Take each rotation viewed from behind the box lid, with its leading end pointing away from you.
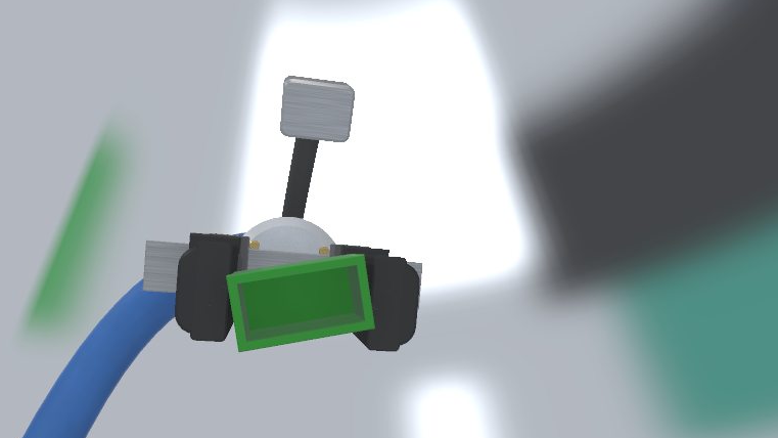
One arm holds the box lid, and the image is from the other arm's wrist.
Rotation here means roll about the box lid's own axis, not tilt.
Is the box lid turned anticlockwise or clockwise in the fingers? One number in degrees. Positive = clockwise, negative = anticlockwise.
13
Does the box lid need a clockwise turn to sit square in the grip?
no
